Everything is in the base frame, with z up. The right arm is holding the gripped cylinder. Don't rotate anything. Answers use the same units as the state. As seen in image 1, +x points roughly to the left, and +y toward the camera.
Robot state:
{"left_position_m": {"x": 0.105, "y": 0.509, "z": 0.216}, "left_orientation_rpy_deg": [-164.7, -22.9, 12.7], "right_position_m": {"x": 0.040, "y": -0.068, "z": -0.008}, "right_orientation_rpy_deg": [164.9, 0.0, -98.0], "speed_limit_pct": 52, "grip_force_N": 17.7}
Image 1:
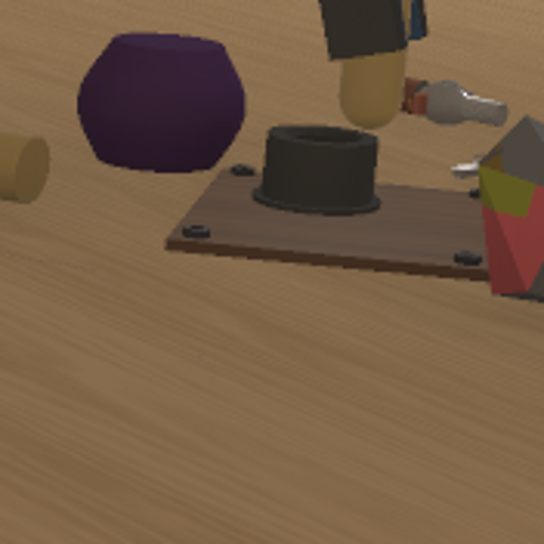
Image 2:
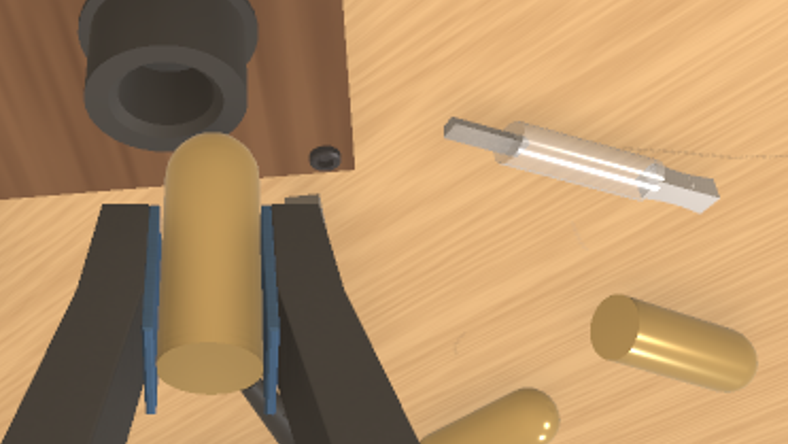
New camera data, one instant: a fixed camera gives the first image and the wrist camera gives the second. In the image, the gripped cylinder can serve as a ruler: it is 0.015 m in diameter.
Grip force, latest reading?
17.7 N
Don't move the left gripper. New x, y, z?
{"x": 0.105, "y": 0.509, "z": 0.216}
